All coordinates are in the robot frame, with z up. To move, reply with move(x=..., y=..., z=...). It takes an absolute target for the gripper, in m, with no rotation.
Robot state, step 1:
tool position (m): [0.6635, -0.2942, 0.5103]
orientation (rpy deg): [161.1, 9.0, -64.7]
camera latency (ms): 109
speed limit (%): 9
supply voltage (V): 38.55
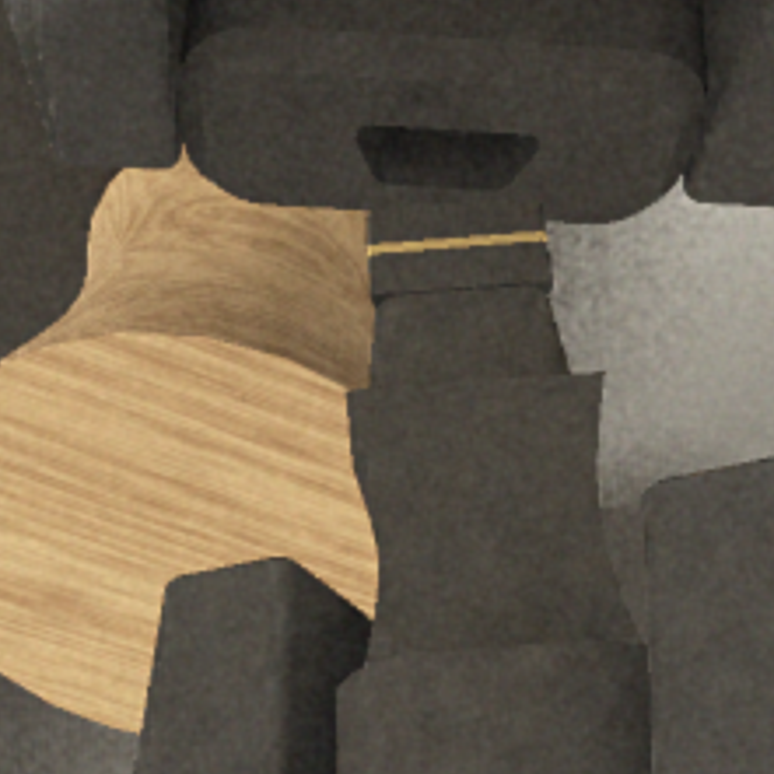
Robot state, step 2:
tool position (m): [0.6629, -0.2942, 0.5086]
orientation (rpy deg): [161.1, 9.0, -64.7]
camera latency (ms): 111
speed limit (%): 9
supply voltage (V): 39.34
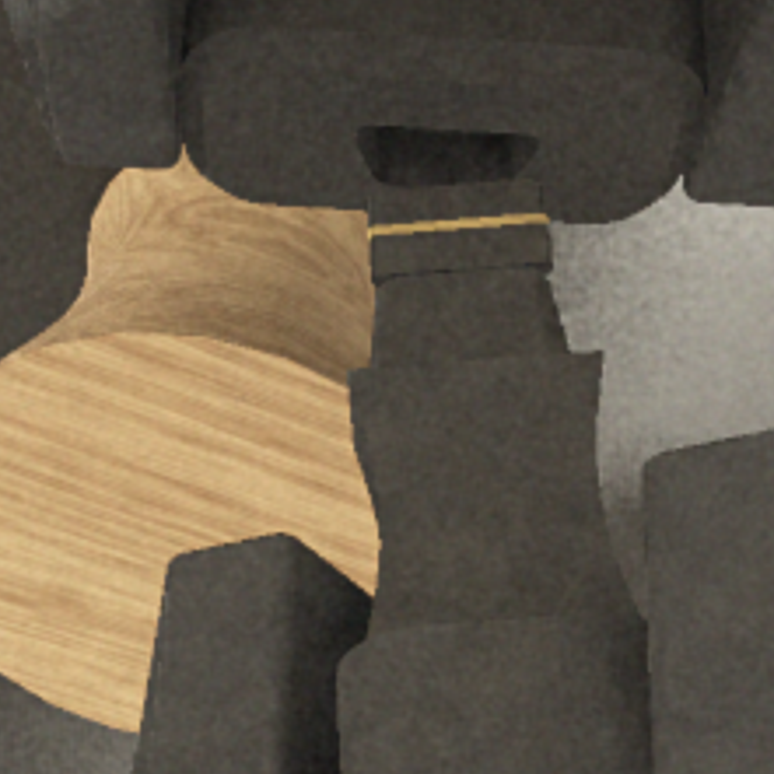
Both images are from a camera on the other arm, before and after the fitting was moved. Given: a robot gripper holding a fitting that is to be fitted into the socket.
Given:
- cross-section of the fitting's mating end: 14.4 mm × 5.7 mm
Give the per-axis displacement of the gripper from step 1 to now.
[-0.0006, 0.0000, -0.0017]
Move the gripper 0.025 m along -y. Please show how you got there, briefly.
Now at [0.6629, -0.2942, 0.5086]
Move by [0.0000, -0.0250, 0.0000]
x: 0.6629 + 0.0000 = 0.6629
y: -0.2942 - 0.0250 = -0.3192
z: 0.5086 + 0.0000 = 0.5086
So: move(x=0.6629, y=-0.3192, z=0.5086)
